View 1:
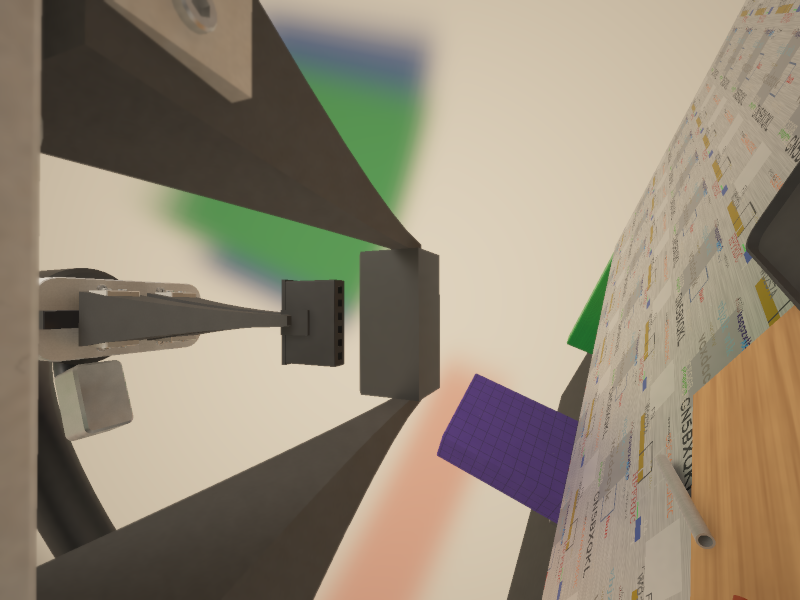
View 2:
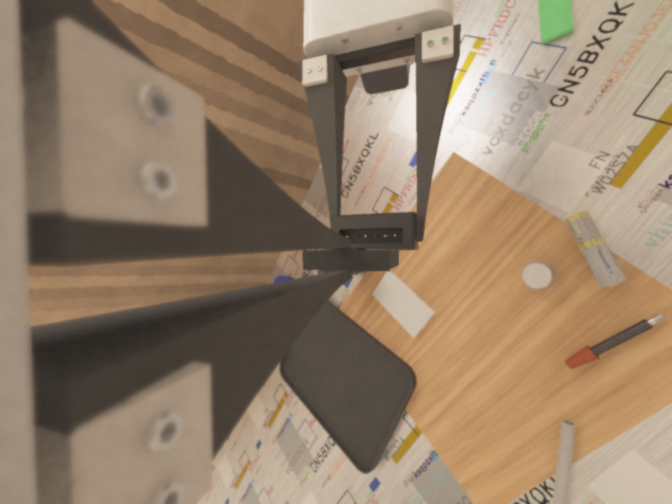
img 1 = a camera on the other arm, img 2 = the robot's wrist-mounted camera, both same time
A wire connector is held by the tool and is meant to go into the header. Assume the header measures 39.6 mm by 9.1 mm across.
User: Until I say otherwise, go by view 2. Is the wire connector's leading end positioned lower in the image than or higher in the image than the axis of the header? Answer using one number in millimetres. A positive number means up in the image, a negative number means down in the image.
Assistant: -12.0
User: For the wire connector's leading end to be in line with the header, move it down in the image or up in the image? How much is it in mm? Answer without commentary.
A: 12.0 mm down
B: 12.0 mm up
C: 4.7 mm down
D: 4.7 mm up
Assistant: B
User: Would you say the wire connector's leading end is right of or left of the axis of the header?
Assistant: right
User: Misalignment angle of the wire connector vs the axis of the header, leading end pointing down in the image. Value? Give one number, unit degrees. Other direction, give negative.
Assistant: 0
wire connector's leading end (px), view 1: (339, 322)
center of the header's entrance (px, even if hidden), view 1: (375, 320)
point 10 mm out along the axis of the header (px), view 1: (353, 320)
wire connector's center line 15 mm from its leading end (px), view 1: (312, 322)
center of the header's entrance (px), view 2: (369, 235)
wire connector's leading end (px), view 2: (361, 257)
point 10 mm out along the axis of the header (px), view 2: (365, 235)
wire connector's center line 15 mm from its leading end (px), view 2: (353, 258)
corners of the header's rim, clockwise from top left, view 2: (338, 229), (402, 227), (402, 243), (338, 243)
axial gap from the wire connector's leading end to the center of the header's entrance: 24.6 mm
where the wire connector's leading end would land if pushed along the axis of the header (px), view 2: (372, 255)
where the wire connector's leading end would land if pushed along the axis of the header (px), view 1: (388, 323)
